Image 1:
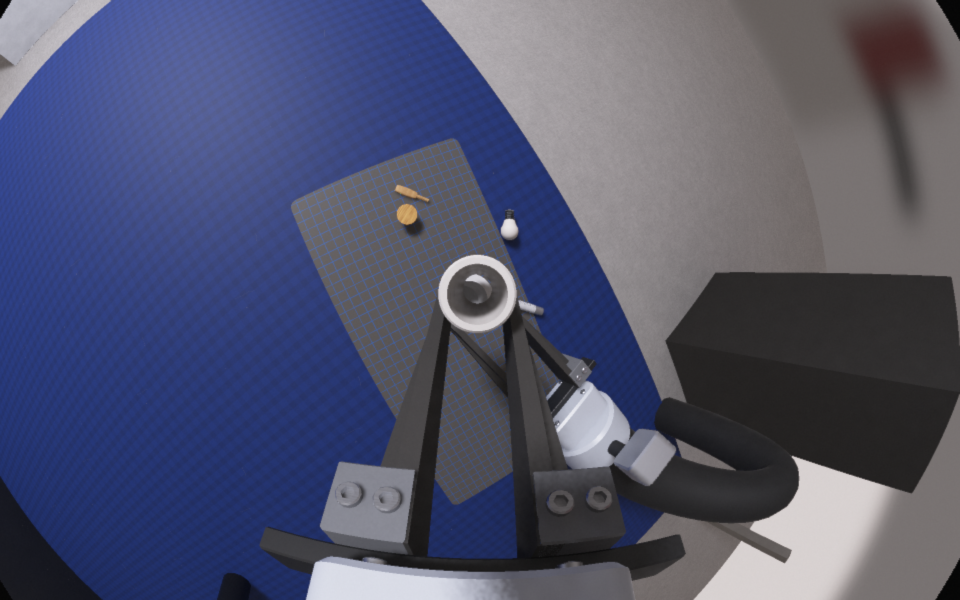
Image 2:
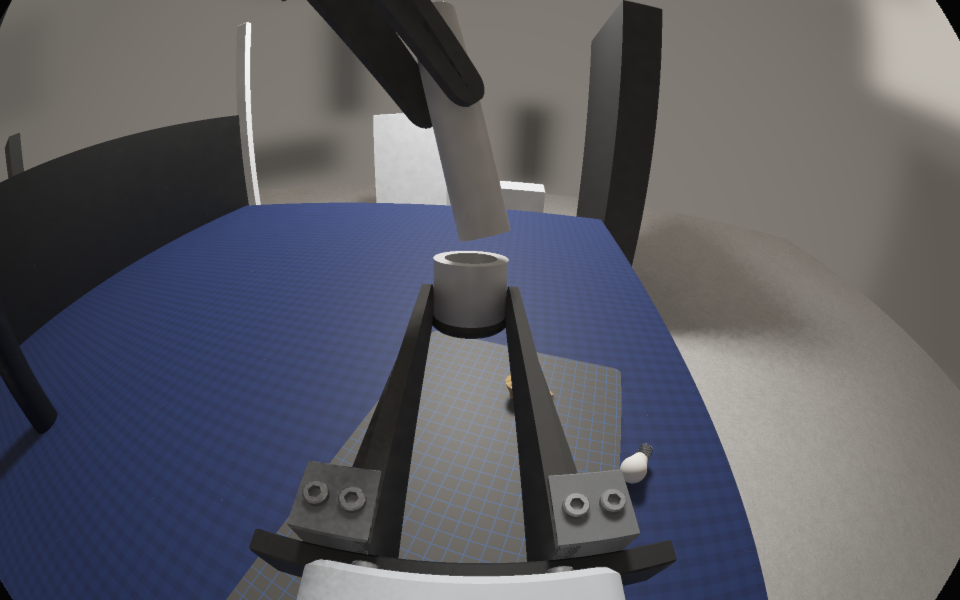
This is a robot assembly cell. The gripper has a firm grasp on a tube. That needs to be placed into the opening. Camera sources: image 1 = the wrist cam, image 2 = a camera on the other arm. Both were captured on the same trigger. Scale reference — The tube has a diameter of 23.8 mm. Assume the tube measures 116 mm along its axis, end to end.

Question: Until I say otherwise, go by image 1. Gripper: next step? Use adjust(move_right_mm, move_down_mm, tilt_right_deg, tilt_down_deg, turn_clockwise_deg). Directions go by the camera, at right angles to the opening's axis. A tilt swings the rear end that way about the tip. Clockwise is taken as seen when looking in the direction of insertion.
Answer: adjust(-2.8, 5.5, 13, -8, 0)
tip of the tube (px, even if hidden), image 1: [477, 288]
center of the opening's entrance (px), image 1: [469, 298]
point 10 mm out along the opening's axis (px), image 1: [473, 297]
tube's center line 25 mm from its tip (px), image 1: [477, 289]
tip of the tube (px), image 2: [484, 235]
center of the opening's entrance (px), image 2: [471, 257]
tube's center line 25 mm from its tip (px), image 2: [472, 181]
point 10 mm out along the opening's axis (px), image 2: [471, 236]
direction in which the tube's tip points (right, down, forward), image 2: [0.22, 0.94, 0.25]
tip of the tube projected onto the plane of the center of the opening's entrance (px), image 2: [483, 257]
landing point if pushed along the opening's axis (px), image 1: [474, 290]
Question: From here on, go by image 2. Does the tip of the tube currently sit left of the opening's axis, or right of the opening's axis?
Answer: right
